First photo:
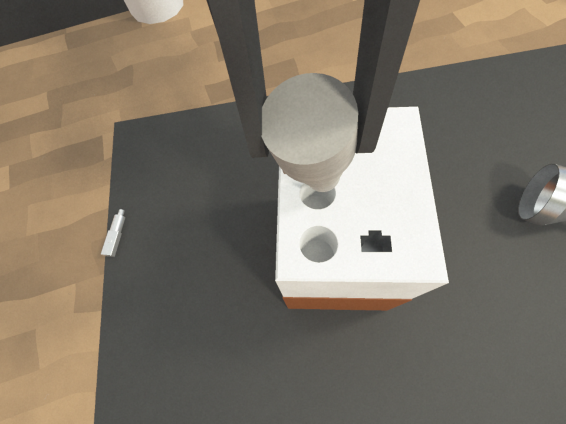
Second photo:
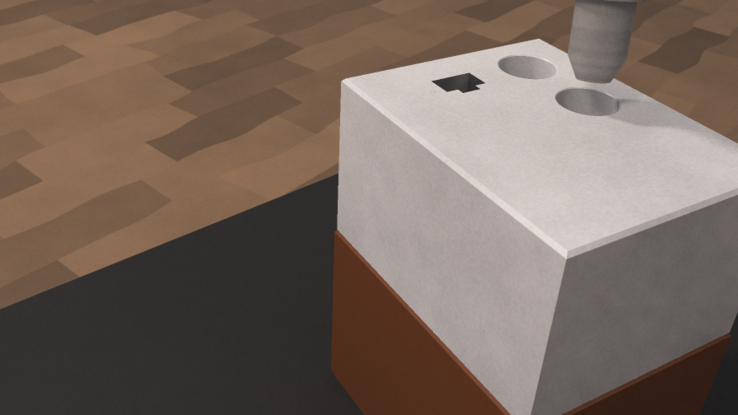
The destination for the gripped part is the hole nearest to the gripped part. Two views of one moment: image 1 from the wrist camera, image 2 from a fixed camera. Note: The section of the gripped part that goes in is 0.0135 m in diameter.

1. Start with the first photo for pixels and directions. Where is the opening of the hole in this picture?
(317, 192)
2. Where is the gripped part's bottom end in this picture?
(324, 179)
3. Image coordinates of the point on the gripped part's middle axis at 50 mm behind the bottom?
(308, 122)
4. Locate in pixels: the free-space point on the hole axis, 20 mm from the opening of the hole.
(319, 169)
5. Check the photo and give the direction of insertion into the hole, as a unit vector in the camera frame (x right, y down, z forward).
[0.07, 0.38, 0.92]
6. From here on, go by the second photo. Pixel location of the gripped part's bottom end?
(593, 79)
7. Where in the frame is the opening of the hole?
(587, 101)
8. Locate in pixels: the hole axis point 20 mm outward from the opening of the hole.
(605, 22)
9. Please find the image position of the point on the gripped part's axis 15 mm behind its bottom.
(603, 15)
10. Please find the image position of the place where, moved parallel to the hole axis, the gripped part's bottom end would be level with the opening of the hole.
(587, 107)
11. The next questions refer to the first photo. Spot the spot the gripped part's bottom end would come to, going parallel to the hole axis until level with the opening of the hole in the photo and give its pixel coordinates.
(323, 187)
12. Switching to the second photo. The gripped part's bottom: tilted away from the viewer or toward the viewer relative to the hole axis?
Toward
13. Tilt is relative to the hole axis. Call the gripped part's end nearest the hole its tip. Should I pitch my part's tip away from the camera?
Yes.
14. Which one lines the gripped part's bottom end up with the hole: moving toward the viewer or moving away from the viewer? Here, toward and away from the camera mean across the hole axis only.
Away
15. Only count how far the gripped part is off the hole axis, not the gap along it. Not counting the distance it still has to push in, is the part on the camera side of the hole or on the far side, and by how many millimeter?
On the camera side, 3.6 mm.
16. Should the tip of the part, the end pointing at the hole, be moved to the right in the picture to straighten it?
No
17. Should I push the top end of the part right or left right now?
Right
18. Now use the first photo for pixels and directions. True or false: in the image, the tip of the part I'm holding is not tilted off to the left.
True
